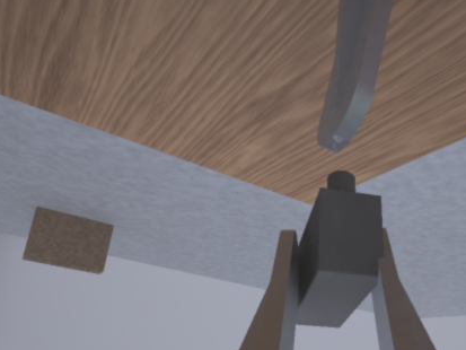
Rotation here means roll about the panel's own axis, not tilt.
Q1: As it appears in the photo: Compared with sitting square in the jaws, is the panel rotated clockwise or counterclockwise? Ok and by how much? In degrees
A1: Clockwise, 14 degrees
